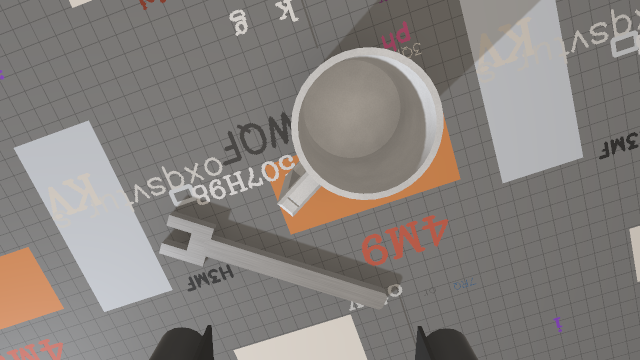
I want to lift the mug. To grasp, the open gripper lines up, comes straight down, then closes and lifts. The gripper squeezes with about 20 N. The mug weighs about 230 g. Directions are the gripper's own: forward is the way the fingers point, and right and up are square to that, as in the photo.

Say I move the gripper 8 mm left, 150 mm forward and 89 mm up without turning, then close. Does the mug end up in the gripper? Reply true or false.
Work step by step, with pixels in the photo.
Open fingertips: (255, 40) and (349, 41)
Their height above the table: 62 mm
Way in: a finger hits the mug at (355, 56).
Answer: false

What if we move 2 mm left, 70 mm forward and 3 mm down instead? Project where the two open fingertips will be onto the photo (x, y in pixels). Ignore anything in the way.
(249, 252) and (371, 253)

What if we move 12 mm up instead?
(211, 314) and (418, 315)

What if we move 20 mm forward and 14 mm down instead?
(231, 352) and (397, 352)
